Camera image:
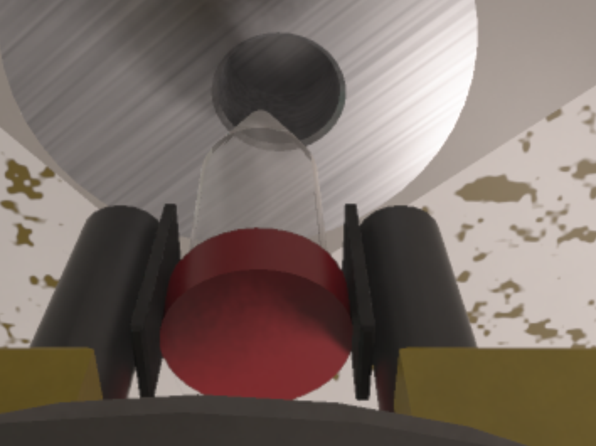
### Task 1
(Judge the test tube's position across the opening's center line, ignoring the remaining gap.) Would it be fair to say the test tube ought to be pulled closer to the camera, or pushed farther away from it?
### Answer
pulled
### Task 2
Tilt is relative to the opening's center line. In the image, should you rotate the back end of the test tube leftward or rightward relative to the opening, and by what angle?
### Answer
Leftward, 2°
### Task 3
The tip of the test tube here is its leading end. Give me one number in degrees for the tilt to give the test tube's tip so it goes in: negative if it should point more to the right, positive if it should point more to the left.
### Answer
-2°
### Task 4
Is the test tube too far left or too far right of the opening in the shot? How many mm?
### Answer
Left, 3.2 mm
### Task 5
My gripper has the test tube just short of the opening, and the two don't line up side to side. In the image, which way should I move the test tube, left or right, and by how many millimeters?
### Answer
Right, 3.2 mm
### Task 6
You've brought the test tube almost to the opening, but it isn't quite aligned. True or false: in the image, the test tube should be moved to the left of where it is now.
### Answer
False
